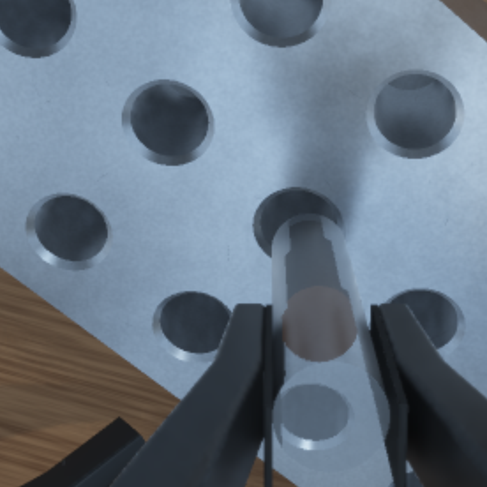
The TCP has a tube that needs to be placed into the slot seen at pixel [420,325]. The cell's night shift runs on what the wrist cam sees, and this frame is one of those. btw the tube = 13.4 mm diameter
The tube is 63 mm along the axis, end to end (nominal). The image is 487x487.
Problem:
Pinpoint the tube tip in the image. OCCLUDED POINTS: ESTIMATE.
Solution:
(308, 248)
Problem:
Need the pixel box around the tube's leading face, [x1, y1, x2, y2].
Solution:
[275, 215, 342, 280]
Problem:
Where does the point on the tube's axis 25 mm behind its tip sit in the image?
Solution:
(315, 297)
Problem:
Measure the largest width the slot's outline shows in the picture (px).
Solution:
76
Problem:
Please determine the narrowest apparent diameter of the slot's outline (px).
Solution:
62
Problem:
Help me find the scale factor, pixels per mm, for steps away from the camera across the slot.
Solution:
4.5
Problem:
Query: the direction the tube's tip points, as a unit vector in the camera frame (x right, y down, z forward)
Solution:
[0.00, -0.15, 0.99]
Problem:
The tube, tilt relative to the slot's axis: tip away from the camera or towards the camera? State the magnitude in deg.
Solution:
14 deg away
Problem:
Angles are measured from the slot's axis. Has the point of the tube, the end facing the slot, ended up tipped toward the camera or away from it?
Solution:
Away from it
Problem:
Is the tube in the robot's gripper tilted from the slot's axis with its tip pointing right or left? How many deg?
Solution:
6 deg left
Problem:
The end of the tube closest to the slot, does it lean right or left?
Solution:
It leans left.
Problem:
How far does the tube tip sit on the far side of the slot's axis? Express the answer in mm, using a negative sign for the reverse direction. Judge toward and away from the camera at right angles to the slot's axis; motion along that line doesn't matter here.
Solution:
-17.0
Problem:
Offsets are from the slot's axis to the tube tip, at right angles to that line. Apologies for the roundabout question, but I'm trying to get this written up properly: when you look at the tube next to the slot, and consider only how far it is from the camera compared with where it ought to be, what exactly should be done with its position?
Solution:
Move it farther from the camera
